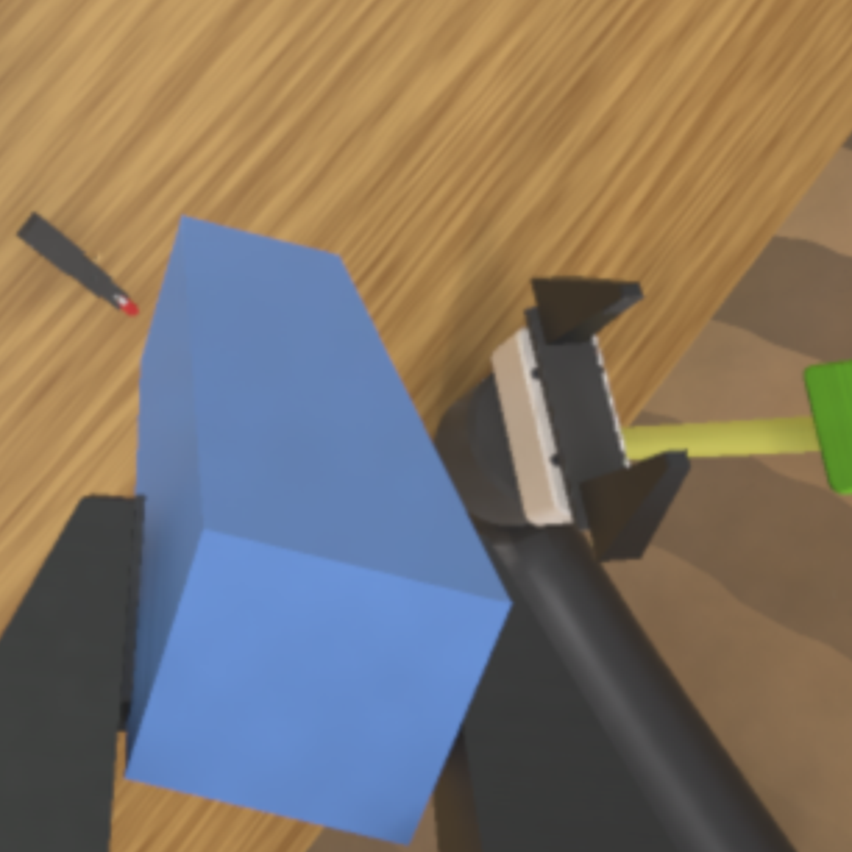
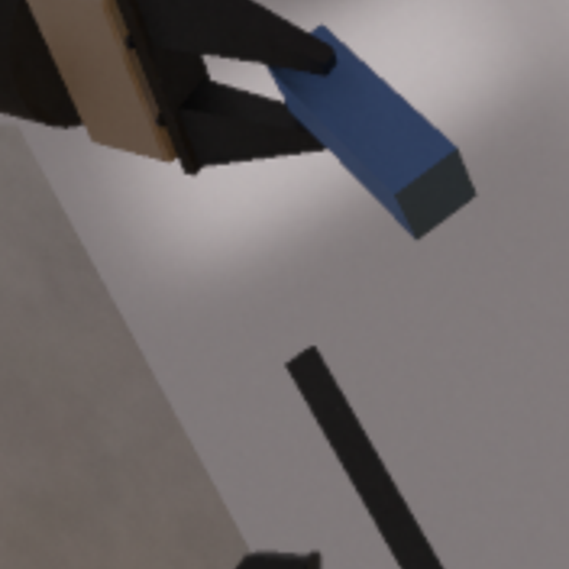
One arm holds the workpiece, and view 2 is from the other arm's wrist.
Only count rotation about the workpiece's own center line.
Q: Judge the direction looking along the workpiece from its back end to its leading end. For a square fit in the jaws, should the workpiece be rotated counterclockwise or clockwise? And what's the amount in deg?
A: Counterclockwise, 10°
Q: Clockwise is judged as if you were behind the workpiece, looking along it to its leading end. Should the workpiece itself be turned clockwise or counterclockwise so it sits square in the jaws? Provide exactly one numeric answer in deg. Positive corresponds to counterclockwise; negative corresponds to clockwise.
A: 10
